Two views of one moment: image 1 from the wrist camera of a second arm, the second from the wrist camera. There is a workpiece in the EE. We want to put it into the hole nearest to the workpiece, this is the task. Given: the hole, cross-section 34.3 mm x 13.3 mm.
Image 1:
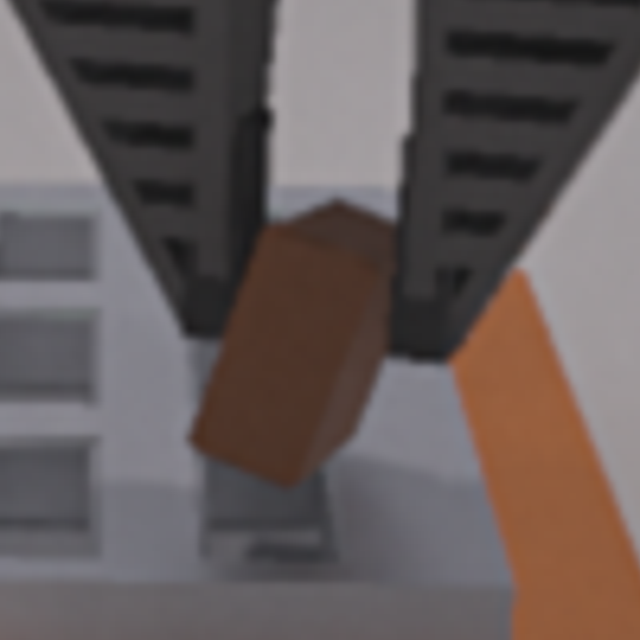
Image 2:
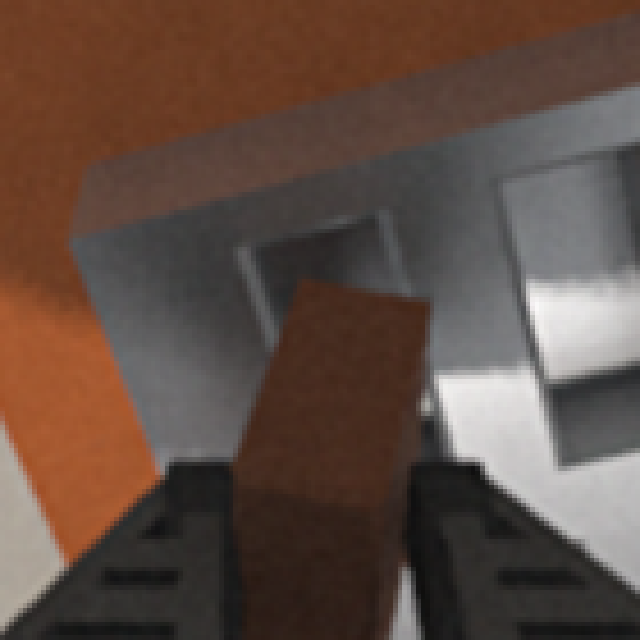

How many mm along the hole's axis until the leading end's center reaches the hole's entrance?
5.7 mm

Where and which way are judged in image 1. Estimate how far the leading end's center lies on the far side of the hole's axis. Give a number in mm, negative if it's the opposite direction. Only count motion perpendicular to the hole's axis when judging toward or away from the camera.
0.0

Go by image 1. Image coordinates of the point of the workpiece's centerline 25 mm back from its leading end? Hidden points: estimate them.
(355, 228)

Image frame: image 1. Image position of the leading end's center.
(270, 446)

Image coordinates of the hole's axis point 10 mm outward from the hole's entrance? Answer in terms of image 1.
(272, 408)

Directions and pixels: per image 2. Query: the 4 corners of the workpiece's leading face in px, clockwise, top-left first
(312, 281), (423, 299), (405, 520), (309, 500)

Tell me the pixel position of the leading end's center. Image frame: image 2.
(361, 408)

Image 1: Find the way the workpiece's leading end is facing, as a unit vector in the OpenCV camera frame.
[-0.33, 0.89, 0.31]

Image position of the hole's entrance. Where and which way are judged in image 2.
(356, 375)

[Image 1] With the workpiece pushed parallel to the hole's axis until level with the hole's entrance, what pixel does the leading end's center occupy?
(269, 496)

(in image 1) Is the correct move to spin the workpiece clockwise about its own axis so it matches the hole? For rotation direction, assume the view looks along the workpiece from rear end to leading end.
No

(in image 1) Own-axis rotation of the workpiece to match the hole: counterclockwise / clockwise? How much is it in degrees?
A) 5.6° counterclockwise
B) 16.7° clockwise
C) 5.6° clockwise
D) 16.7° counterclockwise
D

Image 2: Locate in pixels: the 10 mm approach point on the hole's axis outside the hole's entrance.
(366, 434)

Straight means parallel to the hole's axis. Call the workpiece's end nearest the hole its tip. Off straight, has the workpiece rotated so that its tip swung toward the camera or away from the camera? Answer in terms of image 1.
Toward the camera

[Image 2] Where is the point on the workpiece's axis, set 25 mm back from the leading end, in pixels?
(304, 619)

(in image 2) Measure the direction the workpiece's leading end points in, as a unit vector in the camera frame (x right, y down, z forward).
[0.28, -0.54, 0.79]

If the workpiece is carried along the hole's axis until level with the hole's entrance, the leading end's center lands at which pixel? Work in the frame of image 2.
(356, 375)

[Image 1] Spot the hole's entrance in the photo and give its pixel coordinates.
(269, 496)

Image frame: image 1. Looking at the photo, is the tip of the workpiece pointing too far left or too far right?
It's pointing too far left.

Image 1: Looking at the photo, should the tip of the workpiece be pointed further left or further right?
It should be pointed further right.
